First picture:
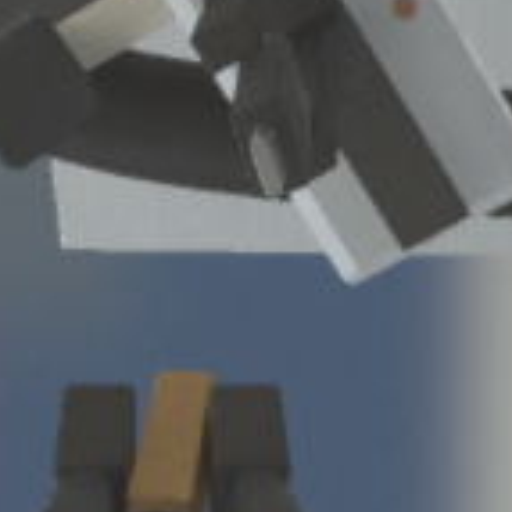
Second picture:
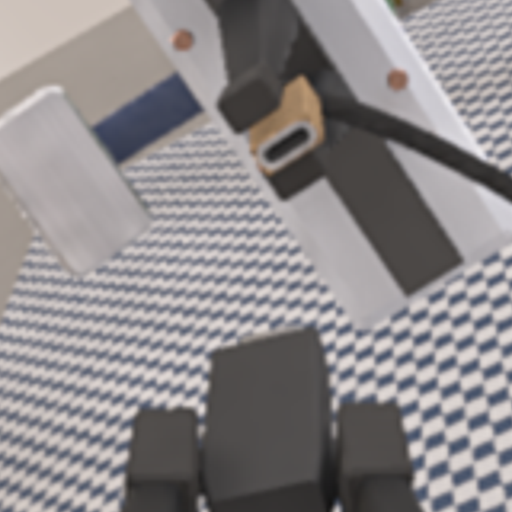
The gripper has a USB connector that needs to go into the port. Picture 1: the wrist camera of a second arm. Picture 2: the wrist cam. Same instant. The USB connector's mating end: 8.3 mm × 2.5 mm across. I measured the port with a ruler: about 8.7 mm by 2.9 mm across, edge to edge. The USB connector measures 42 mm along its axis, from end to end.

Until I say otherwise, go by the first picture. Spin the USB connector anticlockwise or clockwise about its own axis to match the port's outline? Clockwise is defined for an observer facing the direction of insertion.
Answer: Anticlockwise
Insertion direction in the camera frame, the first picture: [-0.10, 0.35, -0.93]
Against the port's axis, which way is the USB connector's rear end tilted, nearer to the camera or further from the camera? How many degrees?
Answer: Nearer, 0.8°
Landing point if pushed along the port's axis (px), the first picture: (241, 357)
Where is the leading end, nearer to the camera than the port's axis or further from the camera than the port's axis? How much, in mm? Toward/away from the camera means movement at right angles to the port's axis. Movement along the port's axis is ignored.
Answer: Nearer, 8 mm
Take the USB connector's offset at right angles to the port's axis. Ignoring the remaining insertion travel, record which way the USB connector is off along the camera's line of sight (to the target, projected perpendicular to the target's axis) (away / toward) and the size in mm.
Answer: Toward, 8 mm
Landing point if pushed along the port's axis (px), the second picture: (268, 195)
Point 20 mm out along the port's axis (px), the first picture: (201, 335)
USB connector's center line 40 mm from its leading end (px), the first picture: (278, 78)
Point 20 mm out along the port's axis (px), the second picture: (288, 184)
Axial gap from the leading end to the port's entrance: 56 mm
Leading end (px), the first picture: (266, 168)
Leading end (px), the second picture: (270, 337)
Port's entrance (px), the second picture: (286, 145)
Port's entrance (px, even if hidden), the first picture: (184, 421)
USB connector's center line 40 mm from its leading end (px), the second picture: (268, 505)
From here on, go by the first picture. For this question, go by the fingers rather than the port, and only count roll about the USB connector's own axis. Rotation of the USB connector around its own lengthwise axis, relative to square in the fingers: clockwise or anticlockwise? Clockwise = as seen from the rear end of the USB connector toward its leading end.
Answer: Anticlockwise
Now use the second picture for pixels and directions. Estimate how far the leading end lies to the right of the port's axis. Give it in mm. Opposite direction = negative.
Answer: -3
